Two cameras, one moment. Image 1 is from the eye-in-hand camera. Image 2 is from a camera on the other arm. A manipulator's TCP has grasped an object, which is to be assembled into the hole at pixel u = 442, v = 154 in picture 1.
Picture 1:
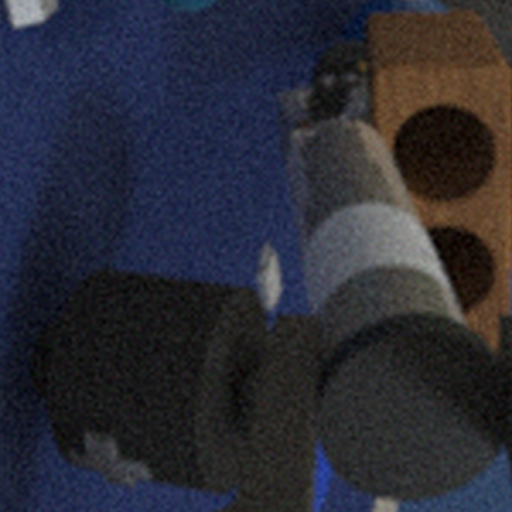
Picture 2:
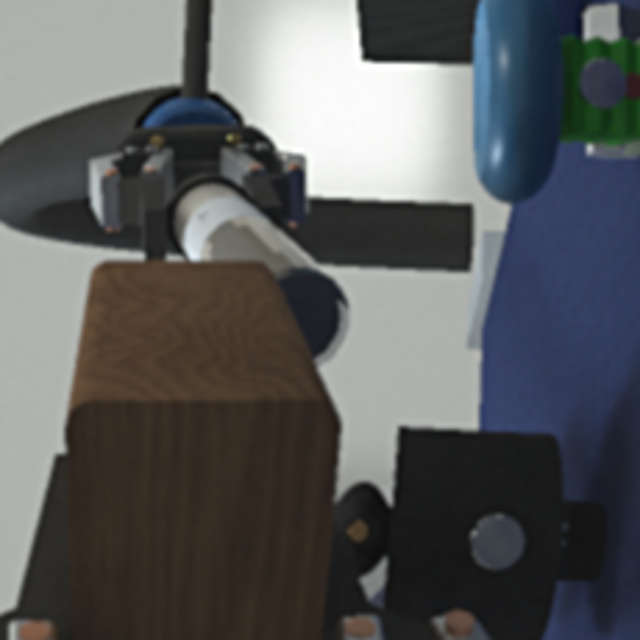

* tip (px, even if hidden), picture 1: [338, 166]
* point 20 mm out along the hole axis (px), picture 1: [449, 180]
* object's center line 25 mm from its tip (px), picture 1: [349, 203]
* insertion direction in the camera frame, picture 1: [-0.03, -0.26, 0.97]
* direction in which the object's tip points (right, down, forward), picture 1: [-0.13, -0.28, 0.95]
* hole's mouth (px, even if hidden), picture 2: [181, 371]
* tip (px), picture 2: [297, 322]
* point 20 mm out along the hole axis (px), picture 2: [177, 338]
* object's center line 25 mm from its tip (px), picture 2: [271, 292]
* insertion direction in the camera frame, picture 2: [0.00, 0.28, -0.96]
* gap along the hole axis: 18.8 mm
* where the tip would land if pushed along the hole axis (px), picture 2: [311, 352]
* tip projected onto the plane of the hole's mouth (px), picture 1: [338, 143]

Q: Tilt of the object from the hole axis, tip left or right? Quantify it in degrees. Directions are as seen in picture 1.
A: 6° left

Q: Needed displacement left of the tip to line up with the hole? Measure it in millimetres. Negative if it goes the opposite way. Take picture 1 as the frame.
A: -25.8

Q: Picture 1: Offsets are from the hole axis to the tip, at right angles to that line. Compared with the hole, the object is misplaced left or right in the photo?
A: Left

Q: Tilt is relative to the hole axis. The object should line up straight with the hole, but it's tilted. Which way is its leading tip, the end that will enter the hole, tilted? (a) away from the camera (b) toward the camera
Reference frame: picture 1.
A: b

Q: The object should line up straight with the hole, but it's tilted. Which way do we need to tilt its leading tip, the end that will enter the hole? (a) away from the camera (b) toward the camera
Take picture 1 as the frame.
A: a

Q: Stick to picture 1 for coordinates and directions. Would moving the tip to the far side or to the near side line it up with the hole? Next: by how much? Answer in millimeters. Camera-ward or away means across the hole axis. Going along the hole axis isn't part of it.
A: 6.8 mm to the far side

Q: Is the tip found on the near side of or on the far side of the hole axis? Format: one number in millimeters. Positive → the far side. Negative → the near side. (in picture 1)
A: -6.8
